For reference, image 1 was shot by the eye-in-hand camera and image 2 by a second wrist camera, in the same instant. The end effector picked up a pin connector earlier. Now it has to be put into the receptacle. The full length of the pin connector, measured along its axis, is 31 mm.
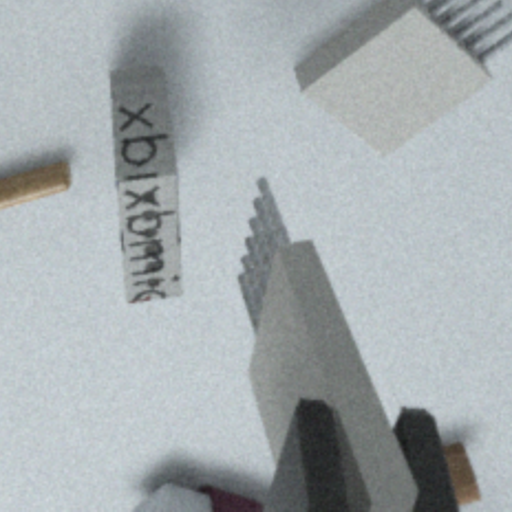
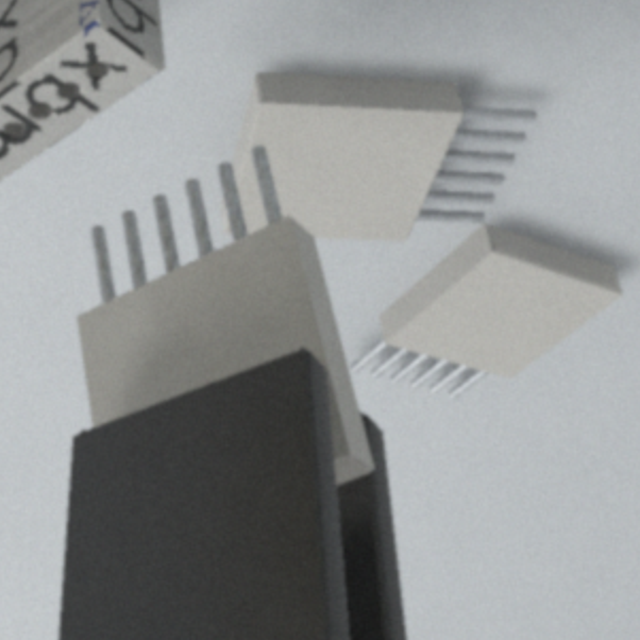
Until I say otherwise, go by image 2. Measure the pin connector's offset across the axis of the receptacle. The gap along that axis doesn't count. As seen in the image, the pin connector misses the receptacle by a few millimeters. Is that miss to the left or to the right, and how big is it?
To the right, 13.0 mm
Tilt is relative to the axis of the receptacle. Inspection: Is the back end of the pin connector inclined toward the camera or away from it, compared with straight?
The back end is inclined 5° away from the camera.
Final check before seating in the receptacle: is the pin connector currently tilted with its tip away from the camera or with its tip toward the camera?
It is tilted with its tip 5° toward the camera.
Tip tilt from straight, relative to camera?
5° toward the camera.
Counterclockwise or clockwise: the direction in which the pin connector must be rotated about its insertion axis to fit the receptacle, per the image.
counterclockwise
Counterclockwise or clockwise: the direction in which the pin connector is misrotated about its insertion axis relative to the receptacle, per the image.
clockwise
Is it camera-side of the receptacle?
No.
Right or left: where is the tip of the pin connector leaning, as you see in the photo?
left
